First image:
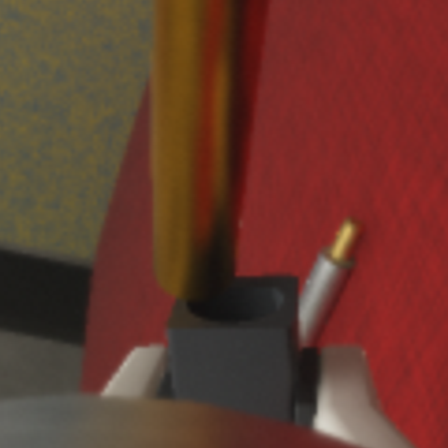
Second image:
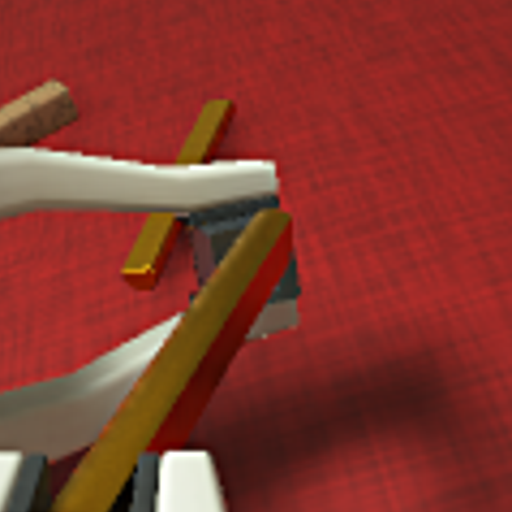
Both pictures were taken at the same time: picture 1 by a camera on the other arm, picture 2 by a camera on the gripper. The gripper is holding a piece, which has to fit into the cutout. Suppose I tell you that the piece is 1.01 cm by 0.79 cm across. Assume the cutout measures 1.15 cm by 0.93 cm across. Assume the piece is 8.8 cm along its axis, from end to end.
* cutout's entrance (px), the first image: (234, 300)
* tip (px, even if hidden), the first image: (195, 268)
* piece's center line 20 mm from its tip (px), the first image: (200, 159)
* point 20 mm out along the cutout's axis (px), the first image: (225, 136)
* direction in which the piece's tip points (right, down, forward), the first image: [-0.16, 0.43, 0.89]
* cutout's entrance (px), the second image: (256, 265)
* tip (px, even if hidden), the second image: (276, 235)
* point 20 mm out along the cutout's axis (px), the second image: (287, 287)
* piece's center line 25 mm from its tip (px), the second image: (236, 297)
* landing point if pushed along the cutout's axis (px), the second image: (272, 233)
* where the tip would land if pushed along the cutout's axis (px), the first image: (196, 287)

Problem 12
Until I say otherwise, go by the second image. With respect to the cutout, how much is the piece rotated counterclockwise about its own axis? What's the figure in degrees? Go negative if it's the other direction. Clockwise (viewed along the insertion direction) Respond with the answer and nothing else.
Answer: -10.1

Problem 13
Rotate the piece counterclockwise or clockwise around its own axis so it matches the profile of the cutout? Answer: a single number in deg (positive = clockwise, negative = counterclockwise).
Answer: -10.1

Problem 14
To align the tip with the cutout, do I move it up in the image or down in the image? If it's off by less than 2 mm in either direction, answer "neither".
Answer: down

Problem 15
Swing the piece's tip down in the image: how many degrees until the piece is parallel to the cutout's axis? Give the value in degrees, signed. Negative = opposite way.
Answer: 14.4

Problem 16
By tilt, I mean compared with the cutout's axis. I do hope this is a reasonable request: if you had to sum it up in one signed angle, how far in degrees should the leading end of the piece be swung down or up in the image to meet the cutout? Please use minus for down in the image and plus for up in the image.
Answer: -14.4°

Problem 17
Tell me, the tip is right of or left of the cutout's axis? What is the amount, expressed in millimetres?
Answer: right, 2.8 mm

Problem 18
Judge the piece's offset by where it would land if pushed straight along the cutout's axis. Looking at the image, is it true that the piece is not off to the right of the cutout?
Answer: No

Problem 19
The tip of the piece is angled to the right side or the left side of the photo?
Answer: It is angled to the right side.

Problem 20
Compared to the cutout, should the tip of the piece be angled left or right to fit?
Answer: Left.
